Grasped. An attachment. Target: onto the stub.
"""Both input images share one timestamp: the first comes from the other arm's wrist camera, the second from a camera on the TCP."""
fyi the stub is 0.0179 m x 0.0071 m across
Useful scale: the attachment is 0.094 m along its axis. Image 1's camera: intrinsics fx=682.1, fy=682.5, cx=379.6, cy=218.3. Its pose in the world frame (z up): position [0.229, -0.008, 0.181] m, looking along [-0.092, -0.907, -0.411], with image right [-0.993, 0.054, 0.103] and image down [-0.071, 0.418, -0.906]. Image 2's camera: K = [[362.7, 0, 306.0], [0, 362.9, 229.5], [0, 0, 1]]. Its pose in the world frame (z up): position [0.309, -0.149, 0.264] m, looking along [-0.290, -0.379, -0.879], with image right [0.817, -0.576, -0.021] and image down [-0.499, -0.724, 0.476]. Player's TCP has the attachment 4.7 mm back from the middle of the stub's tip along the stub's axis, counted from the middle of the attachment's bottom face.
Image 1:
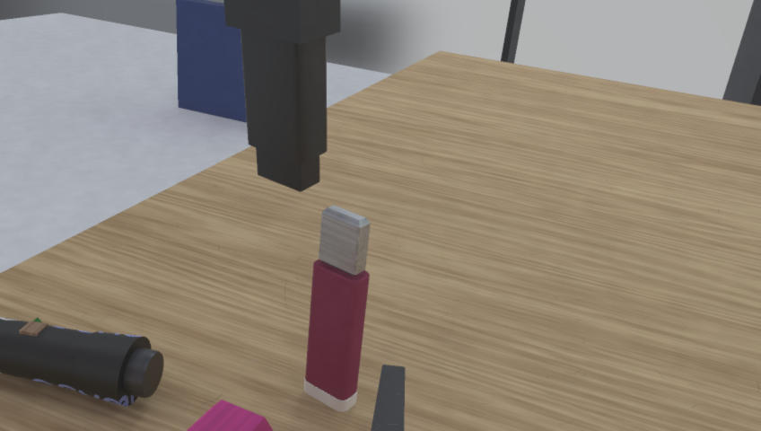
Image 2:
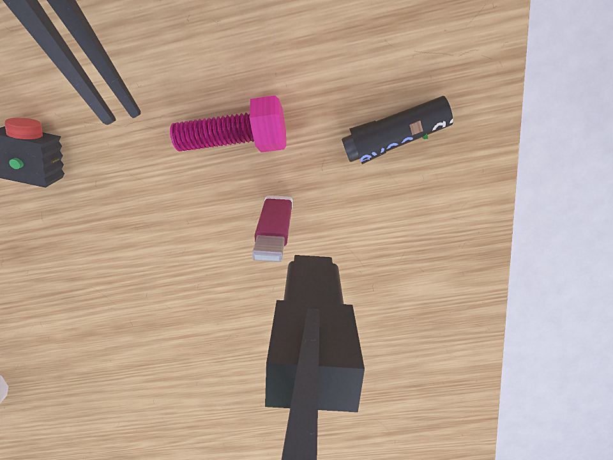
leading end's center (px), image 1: (288, 178)
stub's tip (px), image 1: (346, 212)
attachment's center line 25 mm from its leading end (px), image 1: (286, 115)
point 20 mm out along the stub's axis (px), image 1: (351, 159)
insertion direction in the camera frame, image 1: [-0.10, 0.91, 0.41]
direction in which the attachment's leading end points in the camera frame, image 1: [-0.03, 0.87, 0.50]
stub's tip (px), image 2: (266, 257)
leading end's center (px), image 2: (312, 264)
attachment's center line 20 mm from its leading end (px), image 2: (312, 281)
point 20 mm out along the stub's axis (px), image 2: (262, 277)
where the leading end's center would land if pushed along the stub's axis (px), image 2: (312, 259)
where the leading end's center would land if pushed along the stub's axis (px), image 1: (288, 190)
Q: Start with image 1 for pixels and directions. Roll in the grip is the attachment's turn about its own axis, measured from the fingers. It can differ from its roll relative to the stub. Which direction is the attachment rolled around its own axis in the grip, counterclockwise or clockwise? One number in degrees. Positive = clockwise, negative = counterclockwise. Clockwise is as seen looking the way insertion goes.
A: 0.0
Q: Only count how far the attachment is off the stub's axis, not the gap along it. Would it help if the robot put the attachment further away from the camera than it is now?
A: No
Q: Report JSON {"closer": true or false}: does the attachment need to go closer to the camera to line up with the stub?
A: {"closer": true}
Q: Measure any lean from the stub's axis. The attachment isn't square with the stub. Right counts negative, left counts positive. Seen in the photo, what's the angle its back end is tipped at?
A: 4.3°
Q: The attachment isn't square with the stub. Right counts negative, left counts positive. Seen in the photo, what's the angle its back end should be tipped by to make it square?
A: -4.3°
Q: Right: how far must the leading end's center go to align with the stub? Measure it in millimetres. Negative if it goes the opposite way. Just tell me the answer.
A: 21.7
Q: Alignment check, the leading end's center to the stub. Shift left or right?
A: right
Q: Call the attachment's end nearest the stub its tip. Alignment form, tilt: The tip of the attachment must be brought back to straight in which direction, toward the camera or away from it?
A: The tip must be brought back 5.3° toward the camera.
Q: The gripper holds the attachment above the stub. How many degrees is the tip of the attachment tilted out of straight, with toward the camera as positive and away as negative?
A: -5.3°
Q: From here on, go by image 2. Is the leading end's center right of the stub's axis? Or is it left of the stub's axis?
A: right
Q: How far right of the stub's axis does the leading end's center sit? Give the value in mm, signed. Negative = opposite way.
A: 27.3
